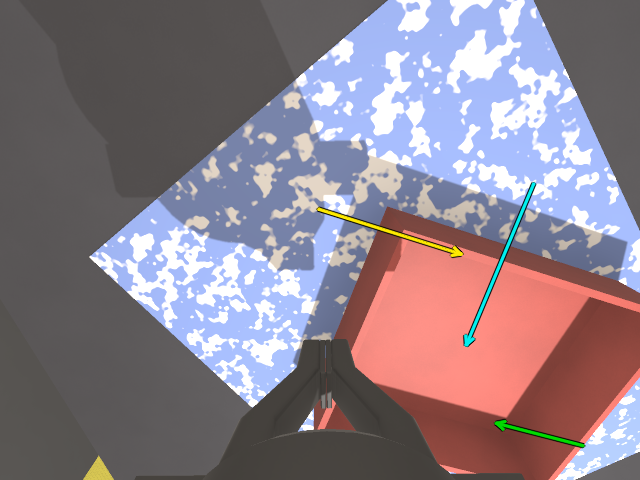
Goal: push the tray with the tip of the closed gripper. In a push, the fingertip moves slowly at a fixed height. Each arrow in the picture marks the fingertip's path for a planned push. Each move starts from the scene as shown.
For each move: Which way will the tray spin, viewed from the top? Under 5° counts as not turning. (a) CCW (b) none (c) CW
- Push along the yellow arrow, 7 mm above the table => c
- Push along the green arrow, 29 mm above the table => c
